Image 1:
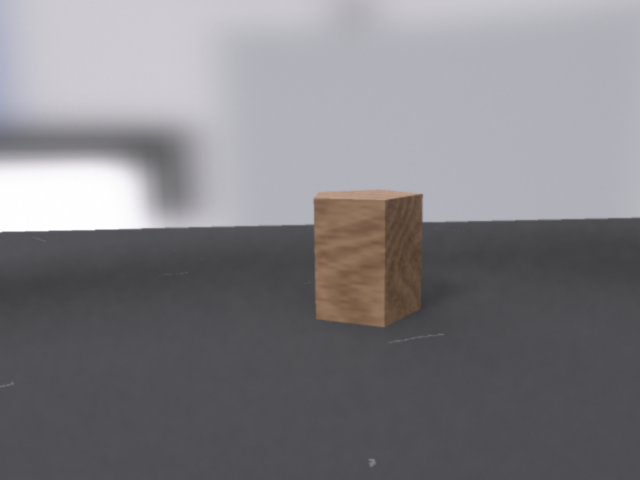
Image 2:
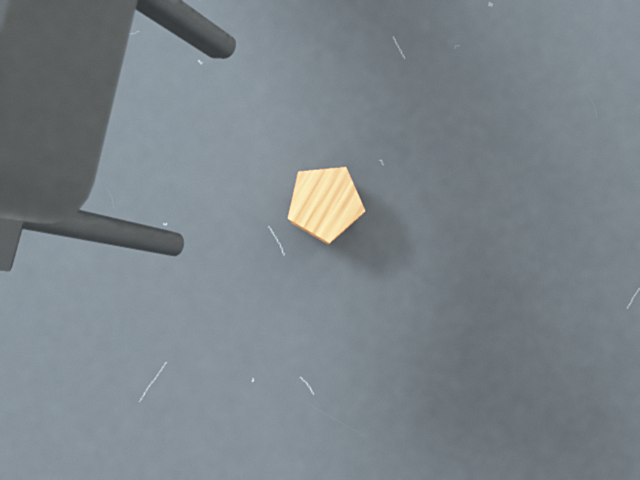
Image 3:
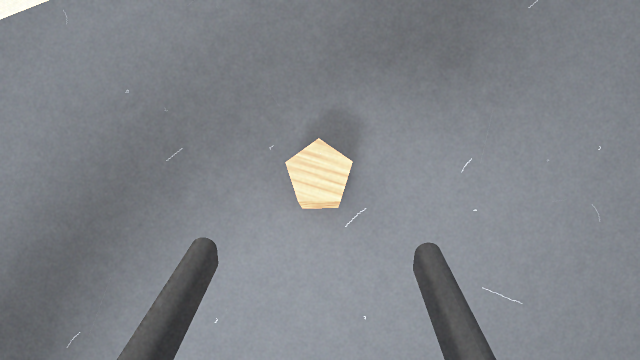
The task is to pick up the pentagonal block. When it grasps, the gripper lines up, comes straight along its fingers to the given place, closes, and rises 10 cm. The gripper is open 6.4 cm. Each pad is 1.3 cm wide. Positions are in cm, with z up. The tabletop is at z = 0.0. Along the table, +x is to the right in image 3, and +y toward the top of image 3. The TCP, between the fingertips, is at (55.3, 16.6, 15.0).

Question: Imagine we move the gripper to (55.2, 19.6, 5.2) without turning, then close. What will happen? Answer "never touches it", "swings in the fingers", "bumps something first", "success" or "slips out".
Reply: never touches it

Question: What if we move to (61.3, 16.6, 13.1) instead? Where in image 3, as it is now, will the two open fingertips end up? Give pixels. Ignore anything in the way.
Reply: (392, 253) and (564, 257)

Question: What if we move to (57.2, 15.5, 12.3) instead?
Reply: (284, 281) and (449, 285)

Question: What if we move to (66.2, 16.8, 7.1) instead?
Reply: (466, 247) and (589, 250)

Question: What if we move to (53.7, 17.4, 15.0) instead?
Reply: (171, 229) and (363, 234)
